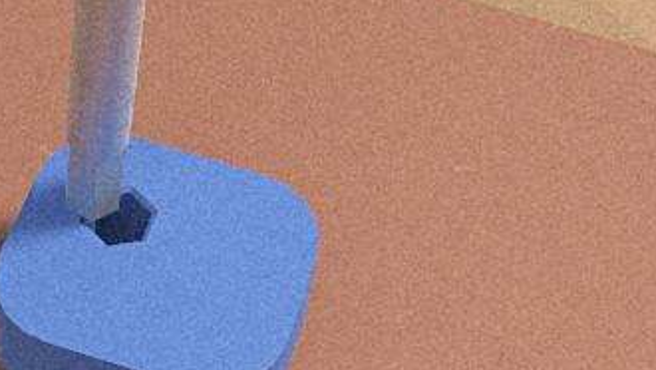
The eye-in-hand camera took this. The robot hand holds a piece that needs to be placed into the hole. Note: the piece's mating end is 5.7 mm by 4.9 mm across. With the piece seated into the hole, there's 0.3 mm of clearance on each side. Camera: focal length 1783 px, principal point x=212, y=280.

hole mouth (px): x=118, y=216
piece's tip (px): x=91, y=198
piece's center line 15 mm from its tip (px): x=101, y=98
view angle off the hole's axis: 35°
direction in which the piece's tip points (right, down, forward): [-0.11, 0.53, 0.84]
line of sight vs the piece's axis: 35°

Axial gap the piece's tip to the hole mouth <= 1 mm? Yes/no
yes
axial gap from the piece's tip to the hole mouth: 0.3 mm
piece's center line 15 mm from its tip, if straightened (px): x=93, y=95
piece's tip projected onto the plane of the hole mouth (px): x=91, y=199

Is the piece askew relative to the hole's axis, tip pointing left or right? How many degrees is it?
3° left

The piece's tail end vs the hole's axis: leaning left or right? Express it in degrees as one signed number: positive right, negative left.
3

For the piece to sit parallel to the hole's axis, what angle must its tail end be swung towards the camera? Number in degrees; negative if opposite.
-1

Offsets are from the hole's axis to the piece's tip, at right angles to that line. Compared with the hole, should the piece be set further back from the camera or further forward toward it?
Further forward

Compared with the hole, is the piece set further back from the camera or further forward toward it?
Further back

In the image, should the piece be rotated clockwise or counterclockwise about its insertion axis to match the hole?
clockwise

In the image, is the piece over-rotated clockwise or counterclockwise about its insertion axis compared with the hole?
counterclockwise
